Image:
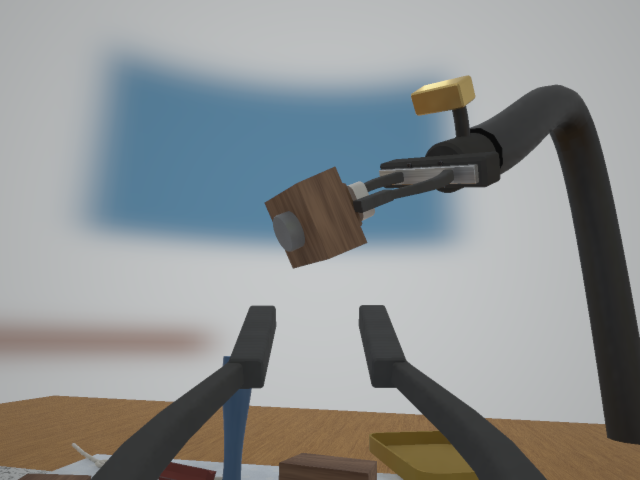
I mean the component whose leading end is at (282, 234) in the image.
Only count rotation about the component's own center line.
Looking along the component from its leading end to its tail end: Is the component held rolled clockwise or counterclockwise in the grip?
counterclockwise

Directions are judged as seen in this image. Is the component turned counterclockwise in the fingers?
yes
